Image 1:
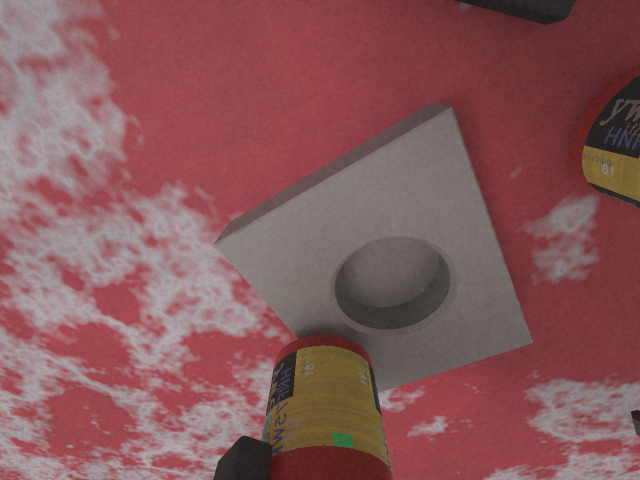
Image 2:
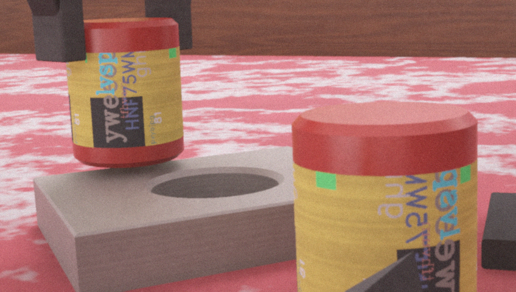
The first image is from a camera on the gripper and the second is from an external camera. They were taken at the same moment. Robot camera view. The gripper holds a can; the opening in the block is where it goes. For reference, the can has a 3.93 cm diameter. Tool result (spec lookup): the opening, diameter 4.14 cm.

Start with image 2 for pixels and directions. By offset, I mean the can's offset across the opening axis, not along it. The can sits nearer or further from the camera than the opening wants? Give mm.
Further, 32.8 mm.
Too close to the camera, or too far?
Too far.
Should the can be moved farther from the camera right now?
No
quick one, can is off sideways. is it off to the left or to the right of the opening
to the left
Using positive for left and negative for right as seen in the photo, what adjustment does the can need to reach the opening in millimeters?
-28.1 mm
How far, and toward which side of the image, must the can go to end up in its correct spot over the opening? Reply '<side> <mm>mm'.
right 28.1mm
